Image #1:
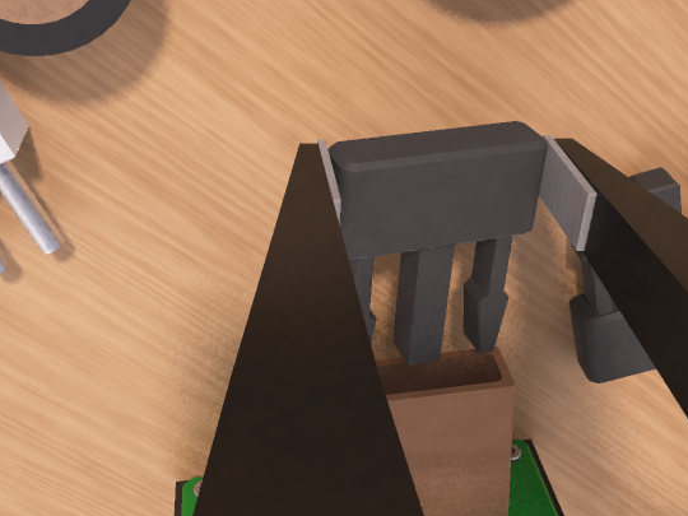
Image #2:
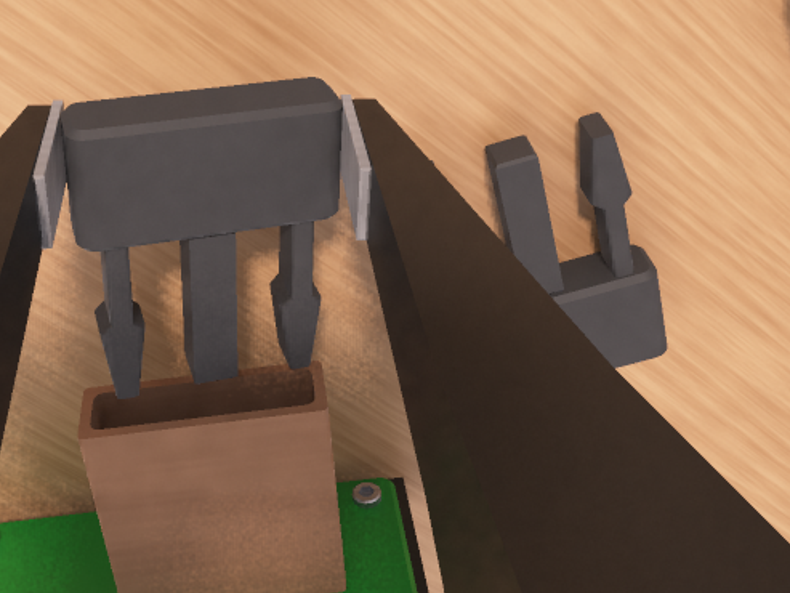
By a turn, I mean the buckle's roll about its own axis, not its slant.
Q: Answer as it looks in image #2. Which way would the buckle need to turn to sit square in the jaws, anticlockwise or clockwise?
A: clockwise
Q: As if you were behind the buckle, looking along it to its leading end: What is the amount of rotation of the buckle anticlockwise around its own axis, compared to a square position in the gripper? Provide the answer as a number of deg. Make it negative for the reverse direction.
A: 12
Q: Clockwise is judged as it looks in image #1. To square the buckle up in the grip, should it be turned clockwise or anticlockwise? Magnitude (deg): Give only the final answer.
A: 12° clockwise
